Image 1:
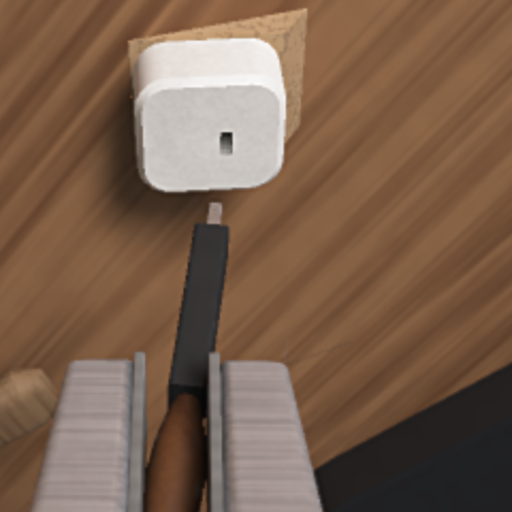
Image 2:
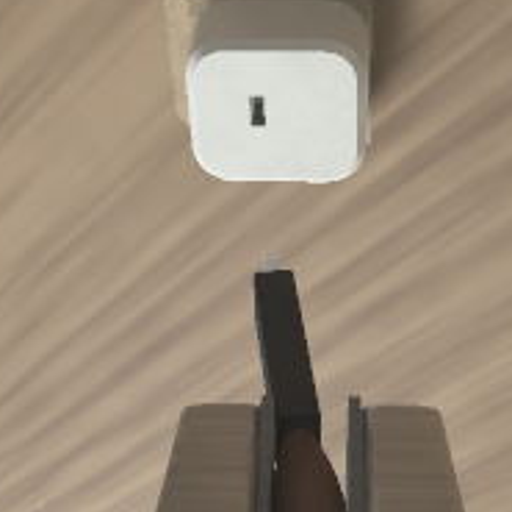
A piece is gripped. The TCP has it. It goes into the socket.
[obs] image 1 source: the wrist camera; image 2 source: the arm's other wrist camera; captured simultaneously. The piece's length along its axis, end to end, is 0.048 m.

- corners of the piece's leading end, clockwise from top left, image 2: [263, 256], [276, 255], [276, 284], [263, 285]
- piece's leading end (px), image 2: [269, 270]
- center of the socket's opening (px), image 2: [257, 111]
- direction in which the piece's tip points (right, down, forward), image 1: [0.14, -0.82, 0.56]
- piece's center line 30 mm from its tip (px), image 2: [301, 458]
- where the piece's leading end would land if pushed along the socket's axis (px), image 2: [284, 153]
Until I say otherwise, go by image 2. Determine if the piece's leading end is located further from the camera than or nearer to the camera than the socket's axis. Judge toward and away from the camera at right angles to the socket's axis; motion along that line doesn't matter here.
further
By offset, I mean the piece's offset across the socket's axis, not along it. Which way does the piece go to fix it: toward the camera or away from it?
Toward the camera, 5.0 mm.
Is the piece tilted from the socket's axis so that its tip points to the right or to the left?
left
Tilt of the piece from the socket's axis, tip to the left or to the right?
left
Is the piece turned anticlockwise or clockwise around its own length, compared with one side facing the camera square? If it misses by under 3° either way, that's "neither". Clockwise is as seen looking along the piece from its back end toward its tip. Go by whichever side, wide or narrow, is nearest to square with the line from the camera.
clockwise
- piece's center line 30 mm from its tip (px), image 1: [184, 420]
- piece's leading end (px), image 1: [215, 212]
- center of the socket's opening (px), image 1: [226, 144]
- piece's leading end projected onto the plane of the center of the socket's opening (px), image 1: [205, 110]
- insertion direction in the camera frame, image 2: [0.07, -0.73, 0.68]
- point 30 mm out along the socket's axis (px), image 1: [244, 299]
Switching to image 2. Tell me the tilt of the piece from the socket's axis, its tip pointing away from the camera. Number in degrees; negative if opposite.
8
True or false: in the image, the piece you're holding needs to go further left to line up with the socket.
True
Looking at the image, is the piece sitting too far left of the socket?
No
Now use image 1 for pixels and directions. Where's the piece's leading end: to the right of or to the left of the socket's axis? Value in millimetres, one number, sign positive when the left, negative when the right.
2.3
